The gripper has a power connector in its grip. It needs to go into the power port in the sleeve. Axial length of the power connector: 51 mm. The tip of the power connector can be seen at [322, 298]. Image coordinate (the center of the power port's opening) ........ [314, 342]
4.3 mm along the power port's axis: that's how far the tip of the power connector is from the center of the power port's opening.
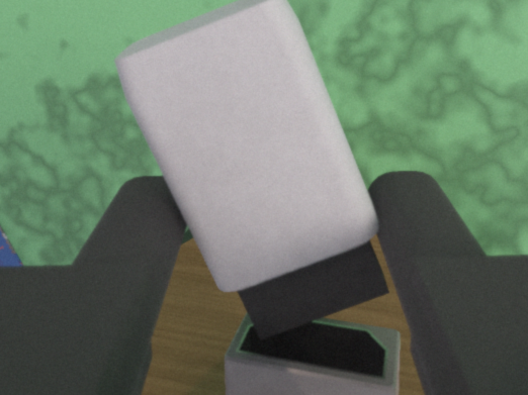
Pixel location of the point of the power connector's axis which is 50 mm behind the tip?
[203, 29]

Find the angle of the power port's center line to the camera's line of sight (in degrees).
51 degrees

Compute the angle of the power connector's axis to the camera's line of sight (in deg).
53 degrees

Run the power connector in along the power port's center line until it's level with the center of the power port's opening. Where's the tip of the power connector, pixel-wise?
[322, 321]

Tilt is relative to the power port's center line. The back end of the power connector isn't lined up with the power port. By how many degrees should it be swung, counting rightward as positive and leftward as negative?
+21°

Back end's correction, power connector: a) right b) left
a

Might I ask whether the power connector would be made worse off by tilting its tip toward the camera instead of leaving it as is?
No

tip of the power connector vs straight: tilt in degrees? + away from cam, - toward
+5°

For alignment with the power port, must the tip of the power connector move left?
Yes

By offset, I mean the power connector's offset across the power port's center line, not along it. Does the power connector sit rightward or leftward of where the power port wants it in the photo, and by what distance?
Rightward, 1 mm

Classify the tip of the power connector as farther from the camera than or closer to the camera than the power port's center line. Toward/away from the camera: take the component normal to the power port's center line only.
Farther

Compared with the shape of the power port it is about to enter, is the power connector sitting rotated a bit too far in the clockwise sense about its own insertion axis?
No

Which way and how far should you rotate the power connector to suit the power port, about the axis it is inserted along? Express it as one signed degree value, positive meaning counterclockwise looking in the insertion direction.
-16°
